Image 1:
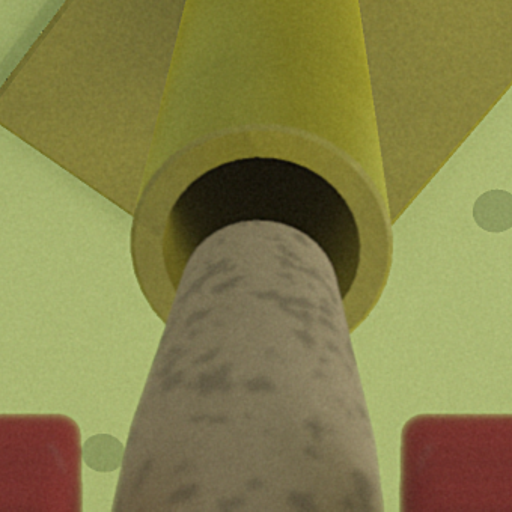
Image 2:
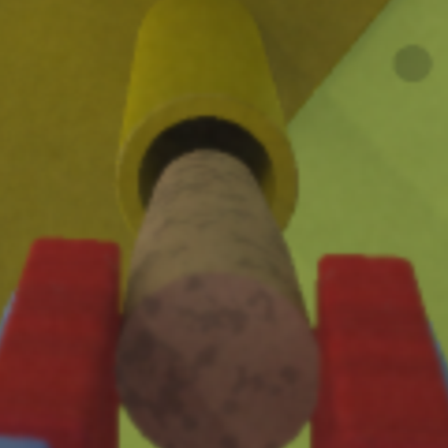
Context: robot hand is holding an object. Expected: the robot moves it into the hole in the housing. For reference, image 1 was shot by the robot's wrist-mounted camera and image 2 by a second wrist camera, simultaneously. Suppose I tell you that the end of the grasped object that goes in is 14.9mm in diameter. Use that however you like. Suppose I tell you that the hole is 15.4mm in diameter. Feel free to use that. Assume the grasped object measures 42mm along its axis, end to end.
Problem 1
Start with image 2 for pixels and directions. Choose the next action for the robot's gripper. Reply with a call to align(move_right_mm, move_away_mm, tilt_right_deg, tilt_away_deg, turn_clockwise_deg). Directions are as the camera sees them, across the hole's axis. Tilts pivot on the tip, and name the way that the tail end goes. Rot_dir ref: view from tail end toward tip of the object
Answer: align(0.0, 0.0, 0, 0, 0)
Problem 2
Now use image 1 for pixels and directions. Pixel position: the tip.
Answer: (259, 292)
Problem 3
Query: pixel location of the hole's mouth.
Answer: (261, 249)
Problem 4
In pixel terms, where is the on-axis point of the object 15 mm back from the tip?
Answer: (253, 404)
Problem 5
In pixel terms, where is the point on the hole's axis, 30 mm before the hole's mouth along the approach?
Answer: (250, 480)
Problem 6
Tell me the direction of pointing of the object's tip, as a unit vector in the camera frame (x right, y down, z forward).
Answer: [0.03, -0.26, 0.96]
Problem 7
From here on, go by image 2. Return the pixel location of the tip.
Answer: (207, 202)
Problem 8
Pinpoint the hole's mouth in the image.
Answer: (206, 183)
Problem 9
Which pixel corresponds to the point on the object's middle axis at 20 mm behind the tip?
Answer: (211, 269)
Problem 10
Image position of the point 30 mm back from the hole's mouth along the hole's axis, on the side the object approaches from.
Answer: (211, 280)
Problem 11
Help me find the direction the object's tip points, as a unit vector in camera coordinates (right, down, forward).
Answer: [0.10, -0.11, 0.99]
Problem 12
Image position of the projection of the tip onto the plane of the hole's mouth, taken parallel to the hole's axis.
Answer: (206, 183)
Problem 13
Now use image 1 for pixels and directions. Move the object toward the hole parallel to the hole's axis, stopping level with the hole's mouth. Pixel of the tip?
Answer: (261, 249)
